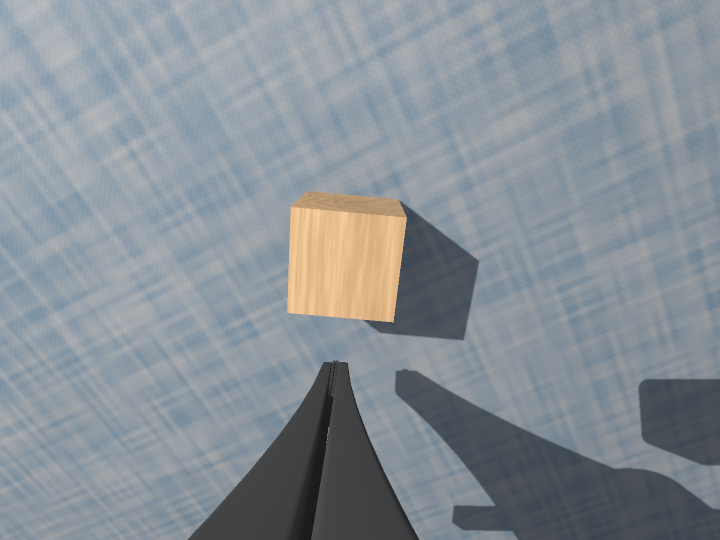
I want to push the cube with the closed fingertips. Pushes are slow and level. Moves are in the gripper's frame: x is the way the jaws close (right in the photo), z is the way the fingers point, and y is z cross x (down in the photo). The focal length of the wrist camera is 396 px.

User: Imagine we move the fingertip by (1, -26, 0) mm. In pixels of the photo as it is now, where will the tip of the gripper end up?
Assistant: (338, 300)

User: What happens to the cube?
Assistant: It slides along with almost no turn.
